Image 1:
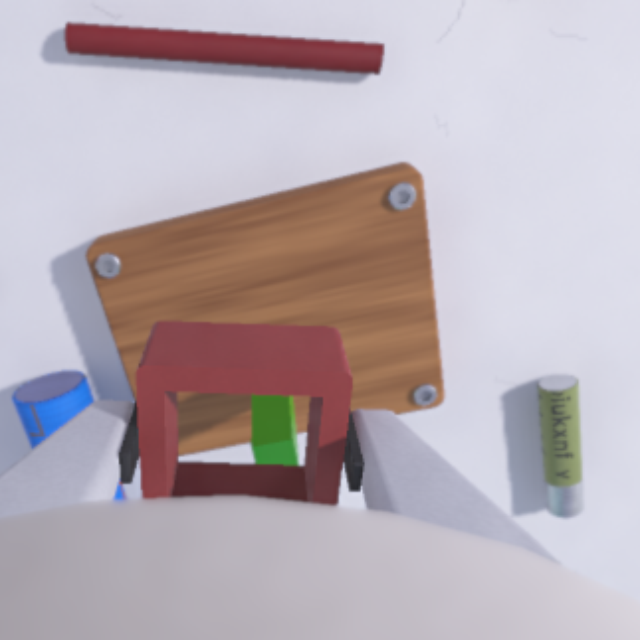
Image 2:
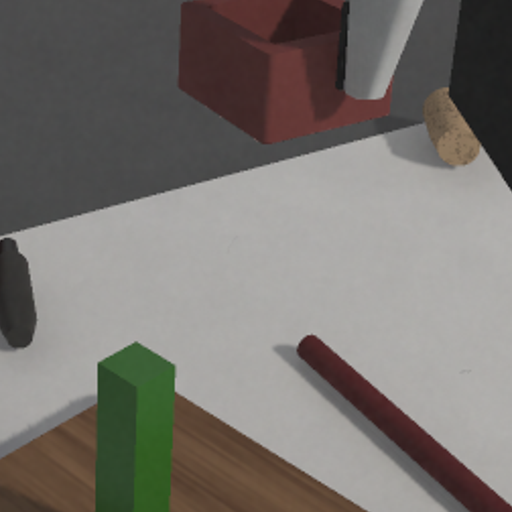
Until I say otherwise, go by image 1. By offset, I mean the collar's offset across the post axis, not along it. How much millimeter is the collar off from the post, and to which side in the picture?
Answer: 6 mm to the left
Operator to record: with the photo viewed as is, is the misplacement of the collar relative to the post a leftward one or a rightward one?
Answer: Leftward
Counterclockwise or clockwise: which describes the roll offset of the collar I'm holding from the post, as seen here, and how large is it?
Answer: Clockwise, 15°.
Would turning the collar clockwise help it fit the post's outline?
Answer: No.
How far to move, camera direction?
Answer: 33 mm away from the camera.
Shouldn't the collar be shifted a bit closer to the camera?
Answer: No
